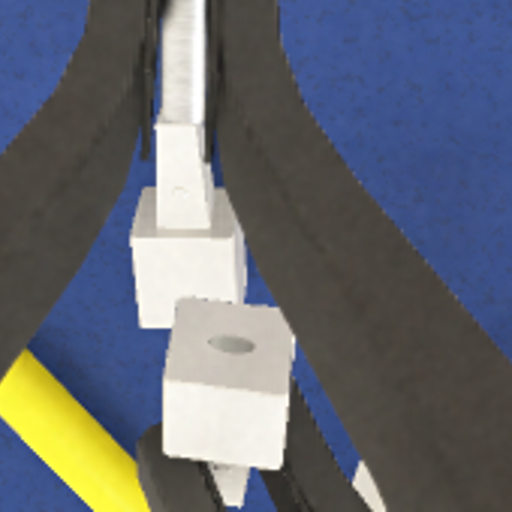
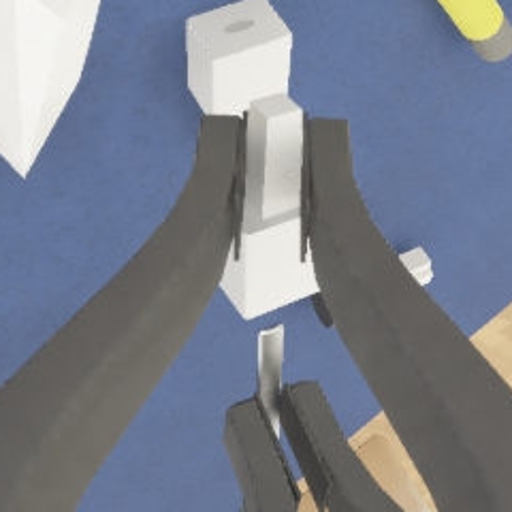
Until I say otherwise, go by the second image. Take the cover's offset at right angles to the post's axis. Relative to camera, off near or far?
Near
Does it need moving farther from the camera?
Yes.
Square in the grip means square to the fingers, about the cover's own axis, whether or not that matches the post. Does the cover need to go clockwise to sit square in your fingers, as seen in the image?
Yes
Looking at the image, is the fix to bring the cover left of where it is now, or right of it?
The fix is to bring it right.
